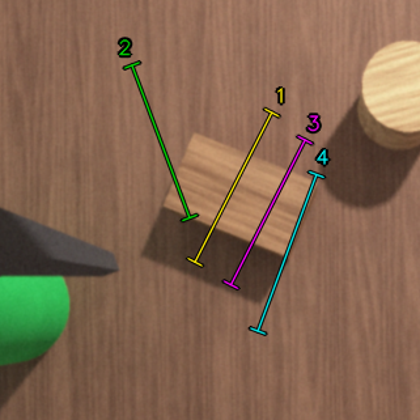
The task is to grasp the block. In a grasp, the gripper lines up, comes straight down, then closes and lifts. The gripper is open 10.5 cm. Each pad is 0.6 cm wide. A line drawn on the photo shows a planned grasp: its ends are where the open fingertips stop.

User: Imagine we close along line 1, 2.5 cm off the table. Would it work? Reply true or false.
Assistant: true
